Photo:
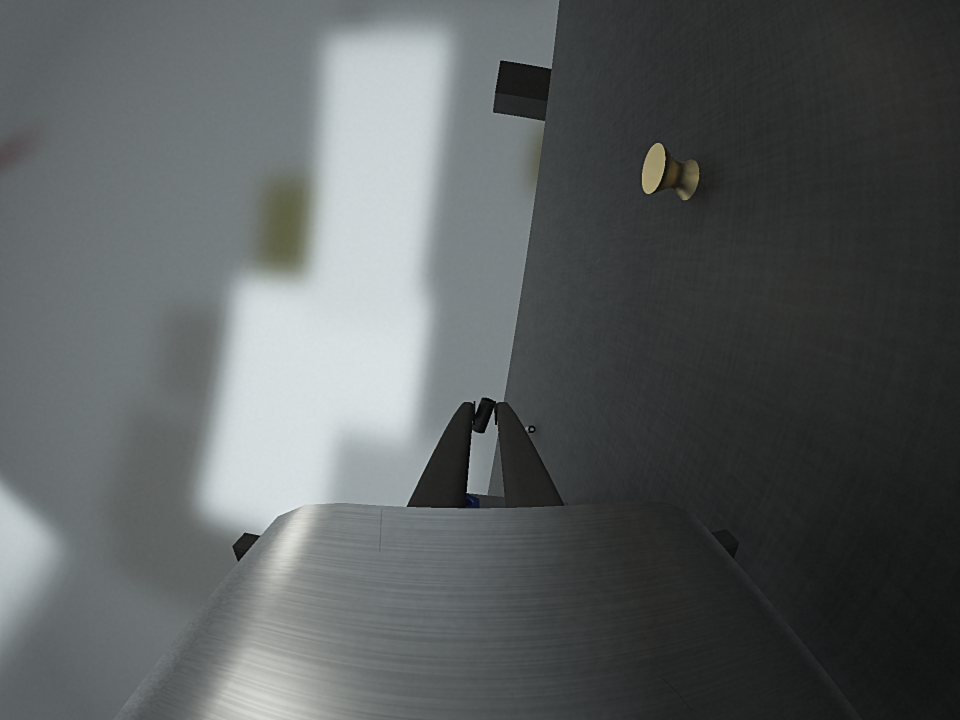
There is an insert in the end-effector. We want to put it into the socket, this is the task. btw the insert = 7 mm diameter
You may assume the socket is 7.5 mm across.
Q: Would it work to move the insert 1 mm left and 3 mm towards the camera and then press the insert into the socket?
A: Not yet. Swing the insert's rear end 11° left, pivoting on its leading end. Then make that move, and slide it straight in.

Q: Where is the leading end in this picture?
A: [477, 429]

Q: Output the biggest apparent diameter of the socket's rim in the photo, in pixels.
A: 15 px

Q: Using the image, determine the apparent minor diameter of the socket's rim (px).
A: 8 px

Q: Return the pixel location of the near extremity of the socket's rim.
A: [464, 505]

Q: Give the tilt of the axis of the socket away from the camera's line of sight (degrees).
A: 57°

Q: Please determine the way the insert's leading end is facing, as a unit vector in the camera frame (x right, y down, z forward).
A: [-0.32, 0.92, 0.22]

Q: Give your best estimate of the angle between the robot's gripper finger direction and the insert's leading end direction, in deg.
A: 87°

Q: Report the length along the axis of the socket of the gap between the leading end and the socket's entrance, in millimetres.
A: 39 mm

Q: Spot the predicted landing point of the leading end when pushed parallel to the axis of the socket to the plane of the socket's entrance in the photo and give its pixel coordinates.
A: [467, 498]

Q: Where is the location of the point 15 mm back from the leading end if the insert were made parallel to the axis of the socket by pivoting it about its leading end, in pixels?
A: [482, 399]

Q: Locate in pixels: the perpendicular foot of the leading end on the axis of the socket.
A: [475, 431]
